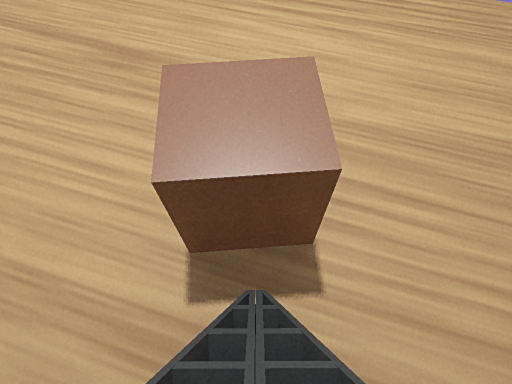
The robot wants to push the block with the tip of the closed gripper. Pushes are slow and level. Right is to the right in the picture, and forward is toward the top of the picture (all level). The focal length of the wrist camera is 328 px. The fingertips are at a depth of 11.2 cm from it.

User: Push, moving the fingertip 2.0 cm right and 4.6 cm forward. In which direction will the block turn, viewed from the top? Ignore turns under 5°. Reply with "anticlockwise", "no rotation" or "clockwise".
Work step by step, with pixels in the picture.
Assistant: The push goes from (256, 306) to (304, 189).
In the picture, it goes mostly up.
The center of mass is at (245, 164). Projected to the push's height, it's at (247, 189).
The push's line passes right of the center of mass.
Pushing up, right of the center of mass, turns it counterclockwise.
Answer: anticlockwise

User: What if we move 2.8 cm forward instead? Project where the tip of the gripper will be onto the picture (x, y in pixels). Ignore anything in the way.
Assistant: (256, 229)
